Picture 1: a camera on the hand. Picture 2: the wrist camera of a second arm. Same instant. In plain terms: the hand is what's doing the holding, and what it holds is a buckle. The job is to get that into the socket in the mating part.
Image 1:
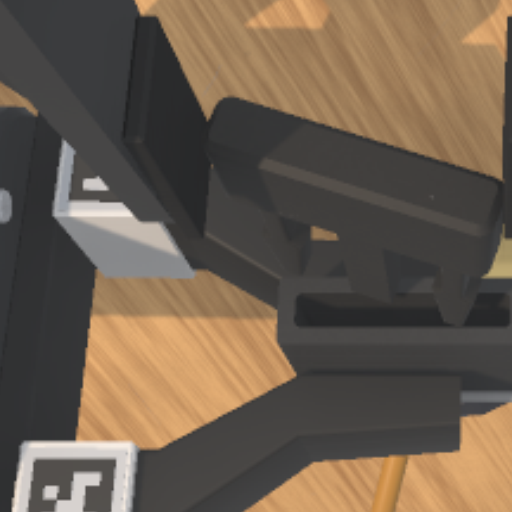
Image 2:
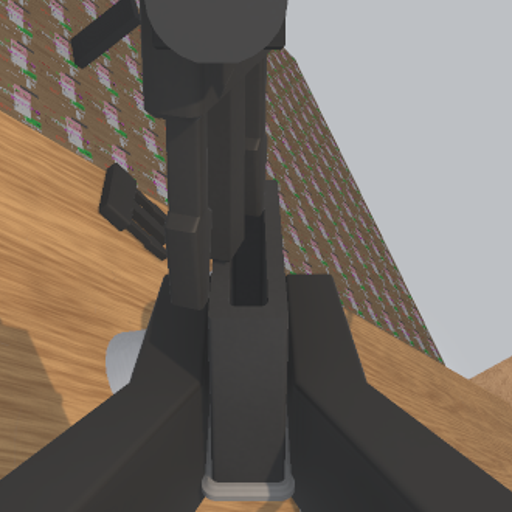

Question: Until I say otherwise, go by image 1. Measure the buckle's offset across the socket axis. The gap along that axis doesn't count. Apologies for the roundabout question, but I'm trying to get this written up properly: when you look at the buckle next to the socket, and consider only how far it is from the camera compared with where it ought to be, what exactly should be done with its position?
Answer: Move it closer to the camera
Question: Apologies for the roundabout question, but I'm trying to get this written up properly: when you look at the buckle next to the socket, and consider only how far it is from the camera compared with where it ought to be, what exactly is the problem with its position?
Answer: It's too far from the camera
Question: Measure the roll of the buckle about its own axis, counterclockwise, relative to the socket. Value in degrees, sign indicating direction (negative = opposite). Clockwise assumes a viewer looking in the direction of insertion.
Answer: -18
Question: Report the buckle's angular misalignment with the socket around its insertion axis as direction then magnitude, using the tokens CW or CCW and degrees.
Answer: CW 18
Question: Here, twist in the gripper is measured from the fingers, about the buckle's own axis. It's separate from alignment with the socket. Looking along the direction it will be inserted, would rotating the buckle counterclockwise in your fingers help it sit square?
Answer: Yes
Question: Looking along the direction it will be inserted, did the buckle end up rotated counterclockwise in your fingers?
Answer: No
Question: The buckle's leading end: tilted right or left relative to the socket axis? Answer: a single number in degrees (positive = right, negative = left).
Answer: -1
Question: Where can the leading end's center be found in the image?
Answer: [377, 285]
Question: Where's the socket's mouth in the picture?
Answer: [403, 310]
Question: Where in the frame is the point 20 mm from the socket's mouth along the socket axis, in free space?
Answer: [393, 262]
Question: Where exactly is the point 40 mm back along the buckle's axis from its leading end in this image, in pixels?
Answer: [354, 171]
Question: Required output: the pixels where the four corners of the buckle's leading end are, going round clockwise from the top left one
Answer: [293, 243], [471, 300], [462, 327], [282, 270]
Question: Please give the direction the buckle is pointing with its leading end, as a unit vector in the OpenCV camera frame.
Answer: [-0.02, 0.32, 0.95]
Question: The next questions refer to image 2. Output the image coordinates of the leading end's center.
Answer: [222, 250]
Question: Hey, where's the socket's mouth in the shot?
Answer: [248, 238]
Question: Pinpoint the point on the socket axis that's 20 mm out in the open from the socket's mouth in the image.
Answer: [248, 117]
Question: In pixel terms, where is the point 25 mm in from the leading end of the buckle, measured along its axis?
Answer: [222, 89]
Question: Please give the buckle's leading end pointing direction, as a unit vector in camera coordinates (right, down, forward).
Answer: [-0.01, 0.95, 0.32]
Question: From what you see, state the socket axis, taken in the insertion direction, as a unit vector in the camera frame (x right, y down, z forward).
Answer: [0.00, 0.94, 0.34]
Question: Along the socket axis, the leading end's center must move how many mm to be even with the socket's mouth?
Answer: 0.5 mm
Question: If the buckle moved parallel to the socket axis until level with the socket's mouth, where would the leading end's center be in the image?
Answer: [222, 253]
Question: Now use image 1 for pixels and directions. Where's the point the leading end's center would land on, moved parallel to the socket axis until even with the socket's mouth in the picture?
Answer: [377, 286]
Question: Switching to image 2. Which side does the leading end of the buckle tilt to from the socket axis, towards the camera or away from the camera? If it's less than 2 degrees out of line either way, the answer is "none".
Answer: none
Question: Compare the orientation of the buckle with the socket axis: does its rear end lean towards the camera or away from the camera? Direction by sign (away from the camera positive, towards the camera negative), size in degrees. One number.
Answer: 1
